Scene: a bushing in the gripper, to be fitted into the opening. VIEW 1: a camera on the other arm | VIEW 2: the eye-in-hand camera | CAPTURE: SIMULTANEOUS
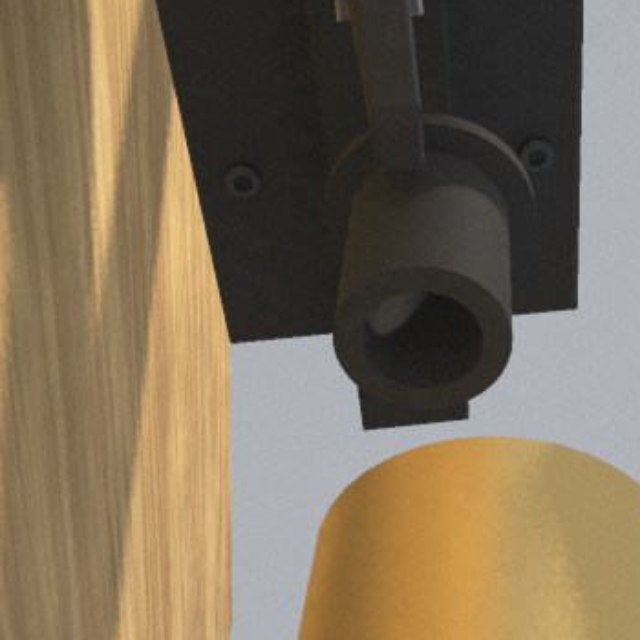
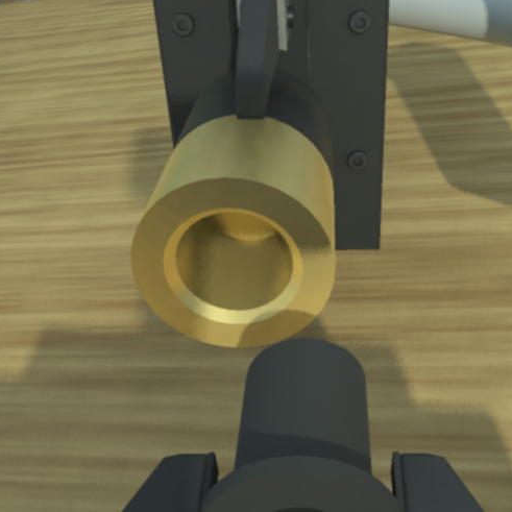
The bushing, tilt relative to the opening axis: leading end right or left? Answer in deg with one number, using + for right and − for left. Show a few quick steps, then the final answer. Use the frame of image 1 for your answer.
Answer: Leading end at (422, 341)
20 mm back along its center line: (429, 218)
If it were straight, that would be at (438, 218)
The difference has a component of 8.3 px left
At about 10.11 px/mm, that's 8.3 / 10.11 = 0.8 mm
Its back end leans asin(0.8 / 20) = 2° that way, so its leading end points right
So: 2
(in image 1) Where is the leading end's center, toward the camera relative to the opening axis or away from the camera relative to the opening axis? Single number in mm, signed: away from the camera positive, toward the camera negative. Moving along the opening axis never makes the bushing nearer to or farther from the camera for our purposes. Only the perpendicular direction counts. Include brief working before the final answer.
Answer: Image 1: leading end at (422, 341), opening at (497, 571)
Image 2: leading end at (306, 382), opening at (233, 269)
Let g be the gap along the axis, d the offset away from image 1's camera, and s the offset to the right in image 1
s ≈ -7.8 mm
In image 1 it looks 19.4 mm out along the axis: 0.75 g - 0.66 d - 0.03 s = 19.4
In image 2 it looks 12.2 mm across the axis (right is positive): -0.94 d - 0.35 s = 12.2
Solving: g = 16.7 mm, d = -10.1 mm
So: -10.1
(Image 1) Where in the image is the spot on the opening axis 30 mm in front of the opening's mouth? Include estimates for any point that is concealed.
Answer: (506, 345)
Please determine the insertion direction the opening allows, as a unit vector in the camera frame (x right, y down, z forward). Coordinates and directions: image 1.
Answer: [-0.02, 0.65, -0.76]
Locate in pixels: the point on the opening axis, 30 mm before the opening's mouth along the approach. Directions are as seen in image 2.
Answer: (200, 424)
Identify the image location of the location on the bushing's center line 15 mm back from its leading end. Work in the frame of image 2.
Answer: (302, 482)
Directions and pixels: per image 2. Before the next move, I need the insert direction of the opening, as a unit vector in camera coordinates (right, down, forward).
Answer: [0.01, -0.51, 0.86]
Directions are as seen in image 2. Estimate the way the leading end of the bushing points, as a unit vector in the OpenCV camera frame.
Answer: [0.01, -0.55, 0.84]
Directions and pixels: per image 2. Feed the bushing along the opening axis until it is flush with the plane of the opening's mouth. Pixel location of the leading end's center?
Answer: (308, 305)
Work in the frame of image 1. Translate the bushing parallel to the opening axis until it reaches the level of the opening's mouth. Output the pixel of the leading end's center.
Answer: (406, 475)
